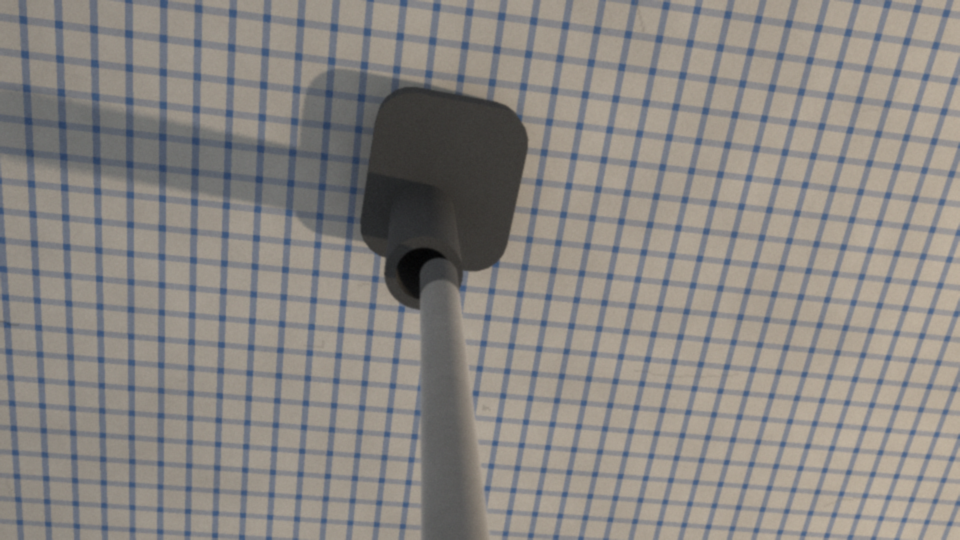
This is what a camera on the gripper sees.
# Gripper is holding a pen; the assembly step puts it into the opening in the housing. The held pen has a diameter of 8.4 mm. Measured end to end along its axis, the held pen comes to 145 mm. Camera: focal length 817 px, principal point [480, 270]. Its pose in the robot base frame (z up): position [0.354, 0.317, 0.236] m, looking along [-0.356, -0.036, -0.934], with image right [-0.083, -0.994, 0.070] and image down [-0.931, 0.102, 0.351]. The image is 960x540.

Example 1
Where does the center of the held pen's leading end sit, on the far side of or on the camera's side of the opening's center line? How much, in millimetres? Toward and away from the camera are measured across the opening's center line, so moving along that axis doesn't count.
camera's side, 1 mm
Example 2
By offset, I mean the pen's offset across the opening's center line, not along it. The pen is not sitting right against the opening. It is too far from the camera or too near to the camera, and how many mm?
Too near to the camera, by 1 mm.
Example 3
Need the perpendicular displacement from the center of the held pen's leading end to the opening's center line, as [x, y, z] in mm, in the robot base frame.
[-0.9, 3.5, 0.0]
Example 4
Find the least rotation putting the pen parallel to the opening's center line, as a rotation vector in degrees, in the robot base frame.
[0, 0, 0]
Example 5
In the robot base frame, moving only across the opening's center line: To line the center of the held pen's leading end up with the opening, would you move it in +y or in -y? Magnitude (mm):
+y, 3 mm
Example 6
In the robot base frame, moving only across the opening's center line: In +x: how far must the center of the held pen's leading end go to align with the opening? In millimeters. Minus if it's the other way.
-1
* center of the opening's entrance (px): [423, 273]
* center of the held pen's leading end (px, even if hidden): [438, 274]
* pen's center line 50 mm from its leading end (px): [445, 378]
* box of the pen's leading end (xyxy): [424, 260, 452, 287]
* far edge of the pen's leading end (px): [439, 287]
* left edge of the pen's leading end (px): [424, 274]
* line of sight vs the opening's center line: 21°
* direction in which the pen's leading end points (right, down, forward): [-0.07, -0.35, 0.93]
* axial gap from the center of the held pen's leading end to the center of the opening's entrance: 3 mm
